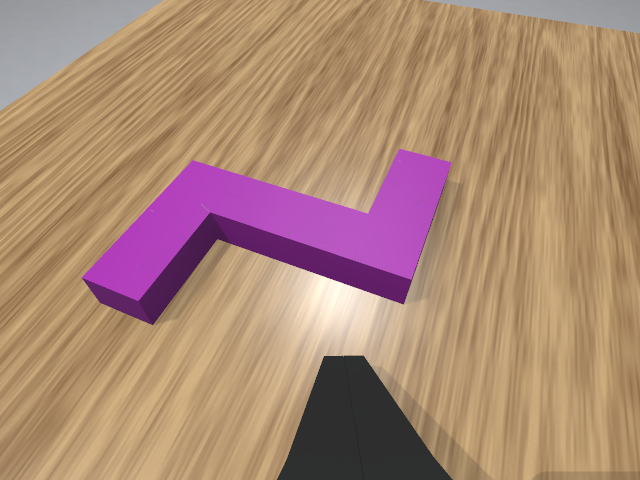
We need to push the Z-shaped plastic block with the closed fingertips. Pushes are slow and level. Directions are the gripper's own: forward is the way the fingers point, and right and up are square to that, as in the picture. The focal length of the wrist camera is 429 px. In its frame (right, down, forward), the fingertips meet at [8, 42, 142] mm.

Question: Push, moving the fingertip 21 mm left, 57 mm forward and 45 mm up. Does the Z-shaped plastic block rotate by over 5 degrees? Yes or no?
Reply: Yes

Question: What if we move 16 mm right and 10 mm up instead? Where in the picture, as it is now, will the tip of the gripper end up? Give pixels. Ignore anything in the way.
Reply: [392, 340]
